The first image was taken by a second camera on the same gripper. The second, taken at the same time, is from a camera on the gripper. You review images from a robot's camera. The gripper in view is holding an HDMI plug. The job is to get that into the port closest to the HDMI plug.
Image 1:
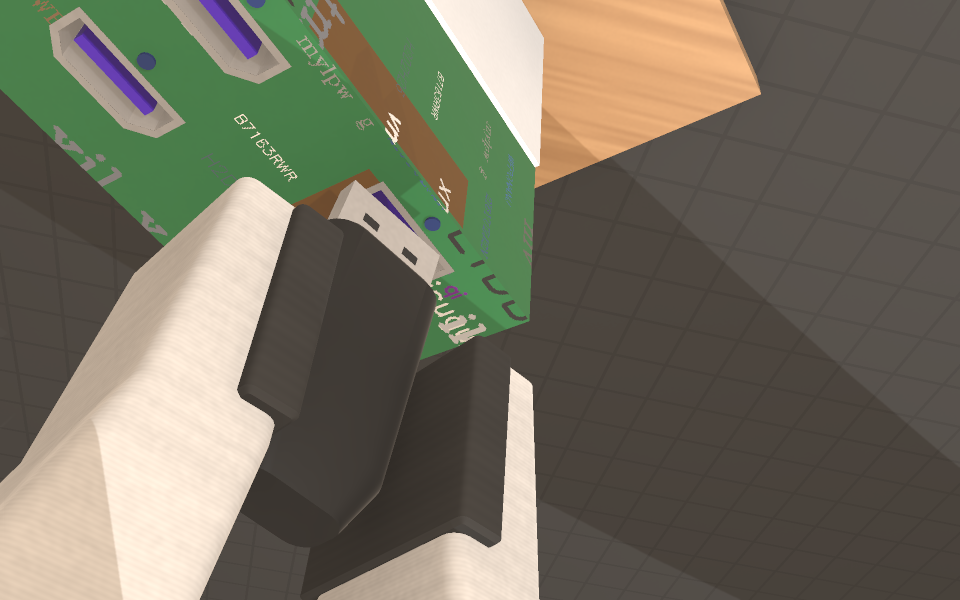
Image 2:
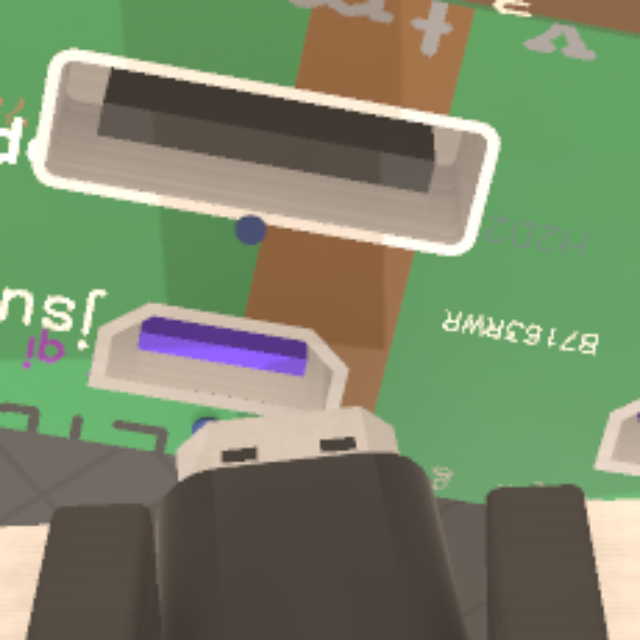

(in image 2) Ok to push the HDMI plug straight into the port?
No. Tilt the HDMI plug's rear end 6° left and 3° to the far side, pivoting on its tip. Twist it 14° clockwise, as seen from its rear end. Move the HDMI plug 4.5 mm left and 3.0 mm to the near side. Then slide it straight in.

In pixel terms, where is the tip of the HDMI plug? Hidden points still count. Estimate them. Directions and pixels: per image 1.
(386,226)

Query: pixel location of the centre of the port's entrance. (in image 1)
(396,237)

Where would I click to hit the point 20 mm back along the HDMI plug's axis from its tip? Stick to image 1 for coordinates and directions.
(342,340)

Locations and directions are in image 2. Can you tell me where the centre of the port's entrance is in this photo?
(221,361)

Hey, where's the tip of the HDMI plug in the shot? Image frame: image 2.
(285,441)

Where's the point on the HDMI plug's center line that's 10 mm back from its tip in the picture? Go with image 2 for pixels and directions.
(298,537)

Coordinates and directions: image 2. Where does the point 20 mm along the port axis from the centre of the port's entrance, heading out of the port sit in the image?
(201,566)

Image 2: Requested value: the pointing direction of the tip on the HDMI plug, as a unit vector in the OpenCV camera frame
[-0.14, -0.31, 0.94]

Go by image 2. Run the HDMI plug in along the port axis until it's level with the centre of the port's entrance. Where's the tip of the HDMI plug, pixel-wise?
(287,403)

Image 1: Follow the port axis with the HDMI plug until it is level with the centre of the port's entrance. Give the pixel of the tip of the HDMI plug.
(391,204)

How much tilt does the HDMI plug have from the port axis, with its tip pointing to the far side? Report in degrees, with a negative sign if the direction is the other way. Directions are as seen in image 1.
1
